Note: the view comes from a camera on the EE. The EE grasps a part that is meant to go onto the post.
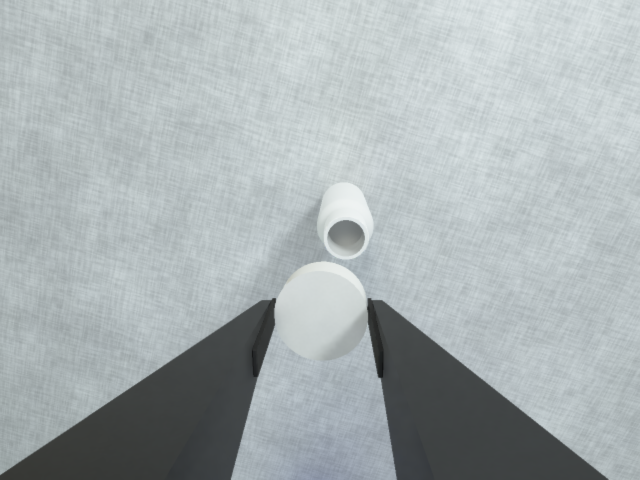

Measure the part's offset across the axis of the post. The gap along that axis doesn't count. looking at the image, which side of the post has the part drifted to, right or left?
left
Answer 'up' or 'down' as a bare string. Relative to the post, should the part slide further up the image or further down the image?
up
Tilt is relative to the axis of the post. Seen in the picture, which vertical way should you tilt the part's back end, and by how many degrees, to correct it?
Down, 5°
